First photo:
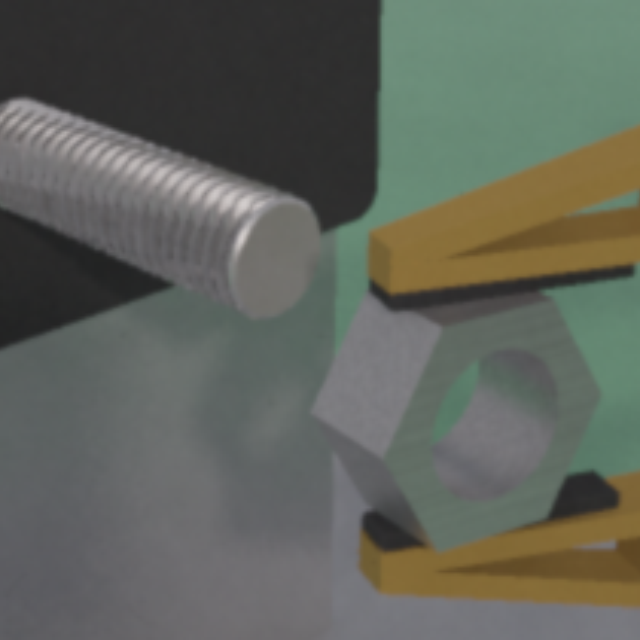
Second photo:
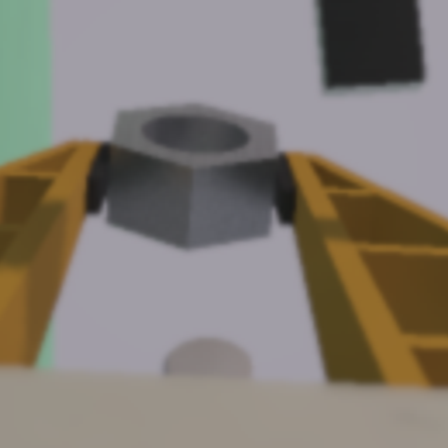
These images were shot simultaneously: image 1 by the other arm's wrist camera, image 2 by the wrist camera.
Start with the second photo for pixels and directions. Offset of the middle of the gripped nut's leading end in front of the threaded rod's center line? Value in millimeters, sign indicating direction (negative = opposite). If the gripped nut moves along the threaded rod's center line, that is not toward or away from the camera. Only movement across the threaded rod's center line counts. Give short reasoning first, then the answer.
The second photo: leading end at (188, 212), threaded rod at (209, 365)
The first photo: leading end at (418, 381), threaded rod at (279, 259)
Let g be the gap along the axis, d the offset away from the second photo's camera, and s the offset to the right in the second photo
s ≈ -3.7 mm
In the second photo it looks 18.0 mm out along the axis: 0.75 g + 0.66 d + 0.01 s = 18.0
In the first photo it looks 14.6 mm out along the axis: 0.75 g - 0.58 d - 0.32 s = 14.6
Solving: g = 20.8 mm, d = 3.7 mm
Final answer: -3.7
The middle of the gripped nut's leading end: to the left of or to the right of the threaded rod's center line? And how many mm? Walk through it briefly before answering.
Leading end at (188, 212), threaded rod at (209, 365)
Gap along the axis ≈ 20.7 mm
Pushed straight on, it lands at (182, 344)
Its miss has a component of 29.1 px to the left
Scale that way ≈ 7.82 px/mm
Offset = 29.1 / 7.82 = 3.7 mm
Final answer: 3.7 mm left
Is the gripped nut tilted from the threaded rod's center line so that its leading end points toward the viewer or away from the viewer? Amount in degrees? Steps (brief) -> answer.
Leading end at (188, 212)
10 mm back along its center line: (195, 134)
If it were straight, that would be at (192, 142)
The difference has a component of 8.7 px away from the viewer
At about 4.48 px/mm, that's 8.7 / 4.48 = 1.9 mm
Its back end leans asin(1.9 / 10) = 11° that way, so its leading end points toward the viewer
Final answer: 11° toward
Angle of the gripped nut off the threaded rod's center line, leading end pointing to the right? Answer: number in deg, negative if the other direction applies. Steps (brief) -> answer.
Leading end at (188, 212)
10 mm back along its center line: (195, 134)
If it were straight, that would be at (192, 142)
The difference has a component of 2.3 px to the right
At about 8.55 px/mm, that's 2.3 / 8.55 = 0.3 mm
Its back end leans asin(0.3 / 10) = 2° that way, so its leading end points to the left
Final answer: -2
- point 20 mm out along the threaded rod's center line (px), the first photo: (444, 325)
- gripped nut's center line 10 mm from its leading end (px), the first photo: (494, 424)
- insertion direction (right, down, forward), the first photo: [-0.66, -0.21, 0.72]
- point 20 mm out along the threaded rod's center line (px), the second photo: (218, 237)
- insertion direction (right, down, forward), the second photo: [-0.06, 0.84, 0.54]
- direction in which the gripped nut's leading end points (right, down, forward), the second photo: [-0.09, 0.93, 0.37]
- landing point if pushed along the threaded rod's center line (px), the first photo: (248, 307)
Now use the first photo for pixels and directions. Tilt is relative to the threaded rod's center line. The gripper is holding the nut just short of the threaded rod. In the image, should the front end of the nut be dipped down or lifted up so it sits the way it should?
down
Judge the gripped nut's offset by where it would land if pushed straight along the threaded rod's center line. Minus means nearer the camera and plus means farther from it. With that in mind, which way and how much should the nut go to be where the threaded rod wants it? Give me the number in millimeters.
+1.4 mm
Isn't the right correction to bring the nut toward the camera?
No
